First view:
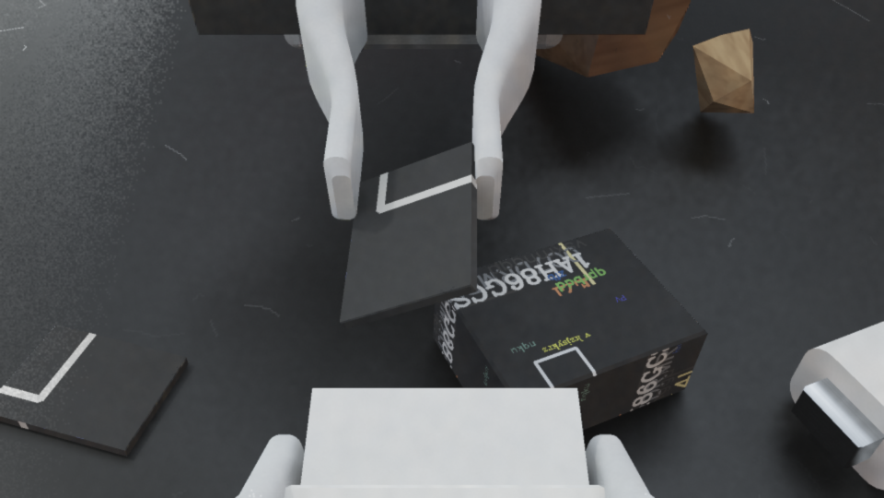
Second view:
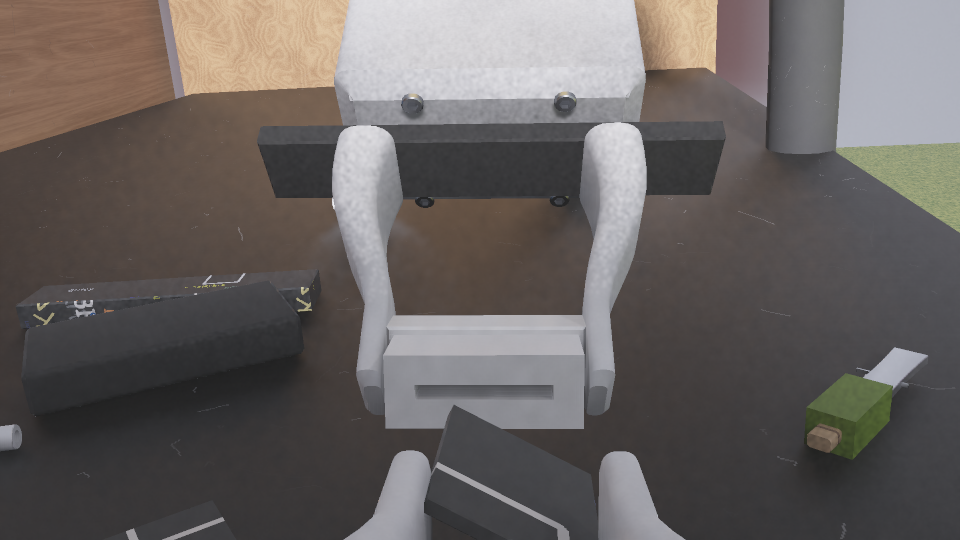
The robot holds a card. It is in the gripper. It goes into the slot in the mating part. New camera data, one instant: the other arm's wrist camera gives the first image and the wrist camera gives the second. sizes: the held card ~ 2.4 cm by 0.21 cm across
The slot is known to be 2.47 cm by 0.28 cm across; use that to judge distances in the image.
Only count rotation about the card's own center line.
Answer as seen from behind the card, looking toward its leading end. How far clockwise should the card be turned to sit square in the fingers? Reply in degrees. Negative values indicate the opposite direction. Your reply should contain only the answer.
-28
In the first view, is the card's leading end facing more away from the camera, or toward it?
Toward
